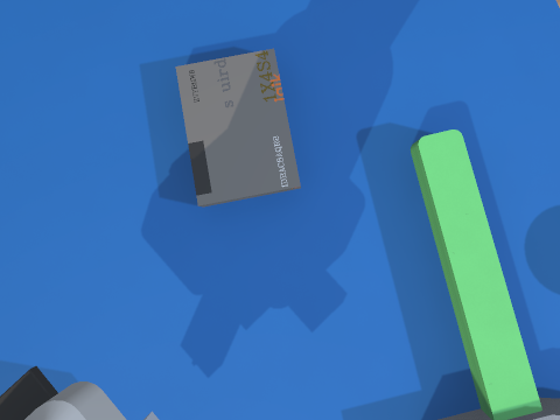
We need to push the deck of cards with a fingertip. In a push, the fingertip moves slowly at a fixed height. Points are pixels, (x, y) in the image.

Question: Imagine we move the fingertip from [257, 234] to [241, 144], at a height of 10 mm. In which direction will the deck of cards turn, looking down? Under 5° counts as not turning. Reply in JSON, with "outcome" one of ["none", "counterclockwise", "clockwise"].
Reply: {"outcome": "none"}
